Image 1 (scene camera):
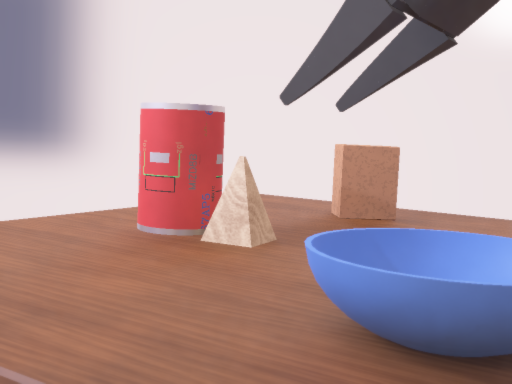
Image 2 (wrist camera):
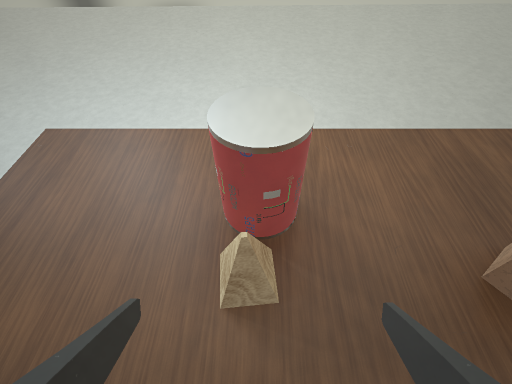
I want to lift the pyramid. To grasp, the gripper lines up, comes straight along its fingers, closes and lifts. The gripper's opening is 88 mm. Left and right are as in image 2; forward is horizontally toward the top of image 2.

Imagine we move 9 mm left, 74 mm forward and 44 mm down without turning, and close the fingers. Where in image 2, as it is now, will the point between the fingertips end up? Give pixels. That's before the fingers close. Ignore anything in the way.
(245, 212)

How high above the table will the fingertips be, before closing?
68 mm

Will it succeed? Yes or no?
No

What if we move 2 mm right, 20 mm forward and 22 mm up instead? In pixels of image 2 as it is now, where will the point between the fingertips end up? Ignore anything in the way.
(265, 228)
